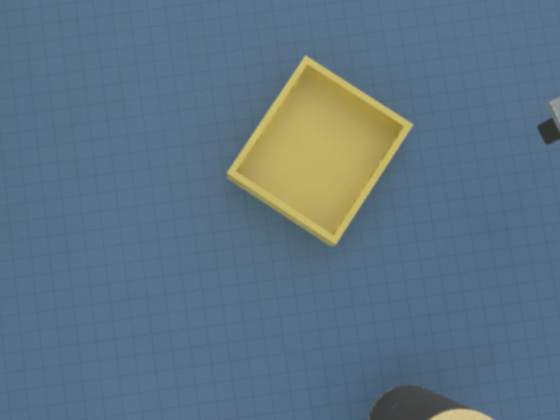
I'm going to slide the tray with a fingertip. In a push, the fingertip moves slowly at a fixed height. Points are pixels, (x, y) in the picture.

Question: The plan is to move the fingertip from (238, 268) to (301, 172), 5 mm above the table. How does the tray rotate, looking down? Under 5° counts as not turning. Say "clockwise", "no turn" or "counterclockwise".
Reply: no turn
